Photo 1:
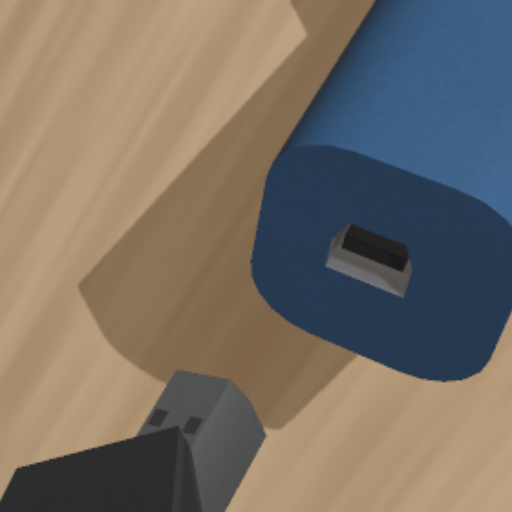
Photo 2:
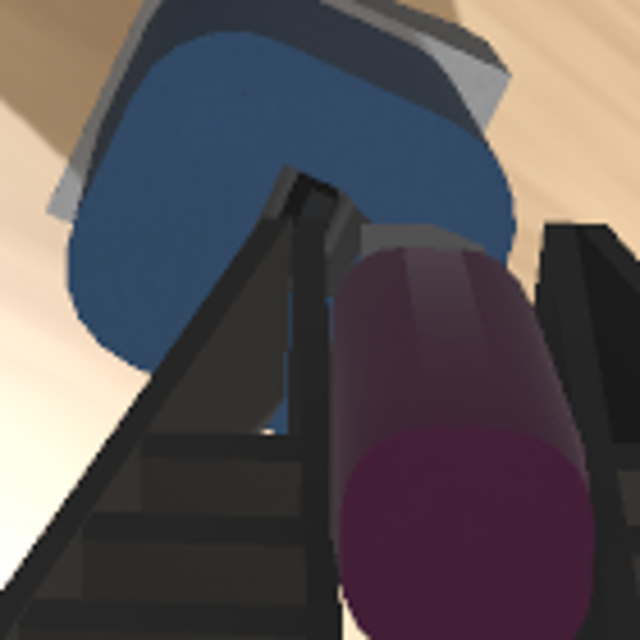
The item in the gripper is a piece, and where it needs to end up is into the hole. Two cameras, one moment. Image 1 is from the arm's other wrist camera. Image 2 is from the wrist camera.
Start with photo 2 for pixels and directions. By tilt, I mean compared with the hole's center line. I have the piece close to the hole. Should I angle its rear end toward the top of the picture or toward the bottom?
Bottom
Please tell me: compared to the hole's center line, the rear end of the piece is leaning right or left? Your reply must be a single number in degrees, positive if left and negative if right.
+3
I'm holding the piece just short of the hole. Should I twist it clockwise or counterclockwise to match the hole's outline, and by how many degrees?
Clockwise, 24 degrees.
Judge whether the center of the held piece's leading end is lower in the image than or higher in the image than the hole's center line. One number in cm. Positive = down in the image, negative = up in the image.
-0.33
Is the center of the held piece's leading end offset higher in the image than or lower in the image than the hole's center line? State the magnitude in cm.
0.33 cm higher
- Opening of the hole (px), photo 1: (370, 258)
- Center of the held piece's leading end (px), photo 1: (216, 399)
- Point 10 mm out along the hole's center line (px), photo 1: (332, 328)
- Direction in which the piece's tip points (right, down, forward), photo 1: [0.54, -0.69, 0.49]
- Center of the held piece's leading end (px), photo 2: (421, 289)
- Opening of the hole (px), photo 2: (307, 237)
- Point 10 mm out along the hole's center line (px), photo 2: (313, 274)
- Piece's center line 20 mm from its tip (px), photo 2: (437, 382)
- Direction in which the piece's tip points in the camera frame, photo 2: [0.10, -0.03, 0.99]
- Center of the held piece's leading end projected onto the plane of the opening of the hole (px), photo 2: (389, 193)
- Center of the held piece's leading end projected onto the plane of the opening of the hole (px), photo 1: (325, 213)
